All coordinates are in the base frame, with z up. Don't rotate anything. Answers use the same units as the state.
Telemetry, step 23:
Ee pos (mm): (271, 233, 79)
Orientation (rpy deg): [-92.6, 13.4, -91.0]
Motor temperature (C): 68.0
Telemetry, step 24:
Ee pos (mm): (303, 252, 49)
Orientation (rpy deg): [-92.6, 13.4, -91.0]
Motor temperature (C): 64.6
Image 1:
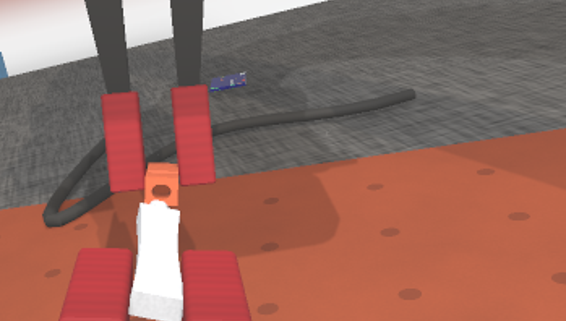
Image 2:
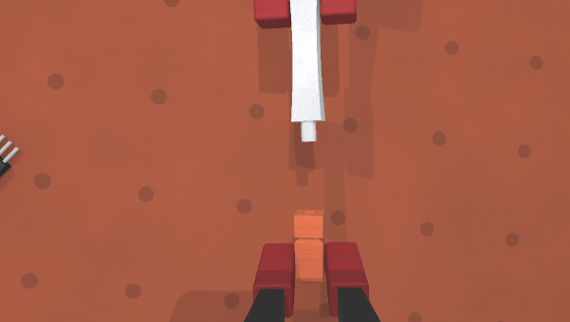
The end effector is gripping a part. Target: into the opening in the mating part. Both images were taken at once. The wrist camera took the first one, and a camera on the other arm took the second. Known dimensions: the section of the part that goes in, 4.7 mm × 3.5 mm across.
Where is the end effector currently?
(303, 252, 49)
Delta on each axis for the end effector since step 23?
(32, 19, -30)
